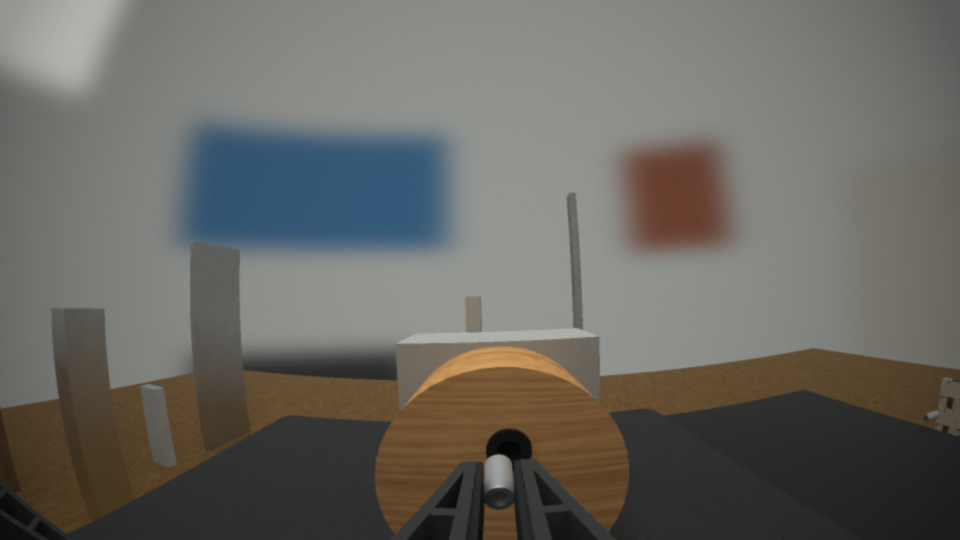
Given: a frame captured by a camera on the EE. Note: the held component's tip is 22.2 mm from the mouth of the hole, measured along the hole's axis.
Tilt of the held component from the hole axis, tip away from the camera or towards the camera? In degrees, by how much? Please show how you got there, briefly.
Tip at x=498, y=466
10 mm back along its center line: x=499, y=487
If it were straight, that would be at x=498, y=483
The difference has a component of 4.0 px away from the camera
At about 3.71 px/mm, that's 4.0 / 3.71 = 1.1 mm
Its rear end leans asin(1.1 / 10) = 6° that way, so its tip points towards the camera
Answer: 6° towards
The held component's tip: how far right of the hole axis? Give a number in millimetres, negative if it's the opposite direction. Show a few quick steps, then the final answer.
Tip at x=498, y=466, hole at x=509, y=451
Gap along the axis ≈ 22.2 mm
Pushed straight in, it lands at x=497, y=436
Its miss has a component of 10.6 px left
Scale that way ≈ 3.27 px/mm
Offset = 10.6 / 3.27 = 3.2 mm
Answer: -3.2
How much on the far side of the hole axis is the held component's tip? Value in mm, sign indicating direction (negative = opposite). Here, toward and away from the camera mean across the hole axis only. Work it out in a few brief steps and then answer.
Tip at x=498, y=466, hole at x=509, y=451
Gap along the axis ≈ 22.2 mm
Pushed straight in, it lands at x=497, y=436
Its miss has a component of 16.2 px towards the camera
Scale that way ≈ 2.94 px/mm
Offset = 16.2 / 2.94 = 5.5 mm
Answer: -5.5
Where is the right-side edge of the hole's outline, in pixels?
x=521, y=450
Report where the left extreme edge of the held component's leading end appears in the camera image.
x=484, y=466
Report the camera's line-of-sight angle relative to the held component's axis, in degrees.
31
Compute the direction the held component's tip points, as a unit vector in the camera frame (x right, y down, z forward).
[0.03, -0.04, 1.00]
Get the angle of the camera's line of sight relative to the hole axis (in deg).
23
